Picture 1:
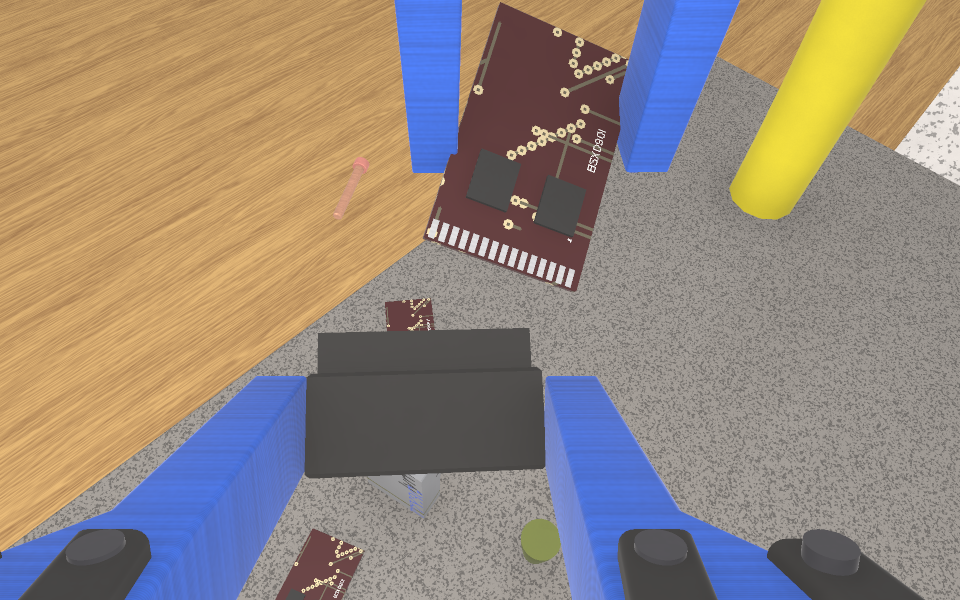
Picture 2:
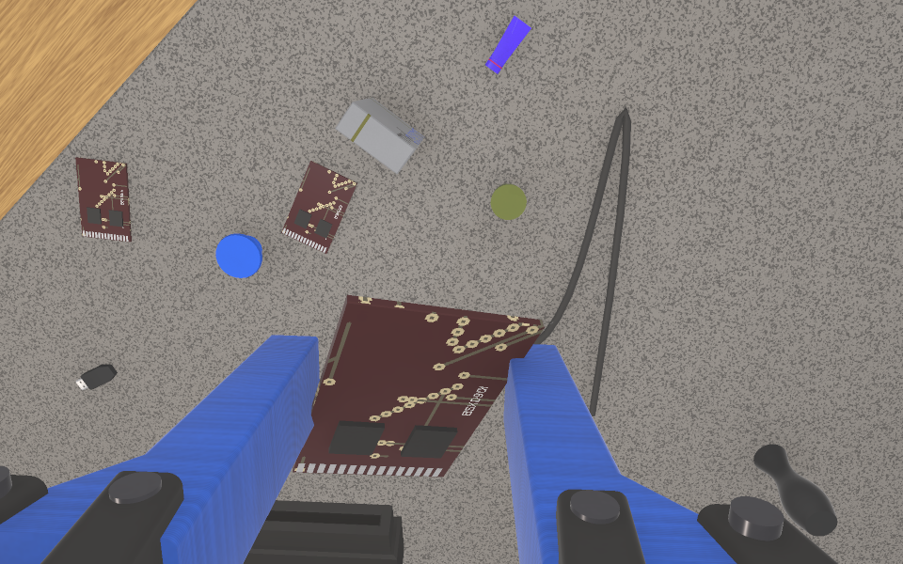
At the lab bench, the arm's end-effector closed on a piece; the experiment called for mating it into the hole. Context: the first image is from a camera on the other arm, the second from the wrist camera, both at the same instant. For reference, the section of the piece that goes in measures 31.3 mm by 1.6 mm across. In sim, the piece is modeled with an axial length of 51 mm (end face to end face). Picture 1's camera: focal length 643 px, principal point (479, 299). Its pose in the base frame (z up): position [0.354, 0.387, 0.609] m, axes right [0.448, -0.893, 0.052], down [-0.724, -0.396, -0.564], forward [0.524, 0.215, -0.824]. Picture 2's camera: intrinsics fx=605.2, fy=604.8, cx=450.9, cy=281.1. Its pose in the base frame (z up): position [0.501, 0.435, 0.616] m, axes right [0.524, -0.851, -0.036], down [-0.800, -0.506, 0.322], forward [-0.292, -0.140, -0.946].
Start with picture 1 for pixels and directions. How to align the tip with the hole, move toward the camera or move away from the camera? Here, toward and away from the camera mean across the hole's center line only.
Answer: Toward
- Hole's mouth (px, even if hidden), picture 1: (425, 333)
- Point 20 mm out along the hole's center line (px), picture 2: (290, 464)
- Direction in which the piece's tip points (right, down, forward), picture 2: [-0.32, 0.68, 0.66]
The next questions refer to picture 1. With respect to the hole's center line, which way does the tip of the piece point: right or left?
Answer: Left
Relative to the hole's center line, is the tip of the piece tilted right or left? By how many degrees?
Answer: 19° left
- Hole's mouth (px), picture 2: (305, 516)
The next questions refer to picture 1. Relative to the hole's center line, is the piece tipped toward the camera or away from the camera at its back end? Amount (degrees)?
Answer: 2° toward
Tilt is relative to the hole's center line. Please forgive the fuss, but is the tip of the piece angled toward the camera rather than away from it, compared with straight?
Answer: No
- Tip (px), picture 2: (370, 471)
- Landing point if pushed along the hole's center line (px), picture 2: (375, 505)
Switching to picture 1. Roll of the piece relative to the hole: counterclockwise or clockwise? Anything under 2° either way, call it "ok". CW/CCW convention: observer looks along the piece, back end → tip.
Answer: Counterclockwise
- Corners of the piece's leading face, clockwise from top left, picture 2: (292, 465), (442, 470), (442, 477), (292, 472)
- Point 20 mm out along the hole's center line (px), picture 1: (423, 226)
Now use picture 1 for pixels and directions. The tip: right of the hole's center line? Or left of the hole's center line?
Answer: Right
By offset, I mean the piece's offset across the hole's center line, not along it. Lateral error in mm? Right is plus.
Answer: 14.3 mm
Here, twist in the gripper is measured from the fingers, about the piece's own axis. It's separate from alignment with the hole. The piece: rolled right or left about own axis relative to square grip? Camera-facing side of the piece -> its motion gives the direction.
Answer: Right
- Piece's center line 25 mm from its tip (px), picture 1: (535, 147)
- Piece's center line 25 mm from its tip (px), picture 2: (403, 405)
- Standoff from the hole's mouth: 13.2 mm
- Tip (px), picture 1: (500, 266)
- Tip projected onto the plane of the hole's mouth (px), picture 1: (503, 334)
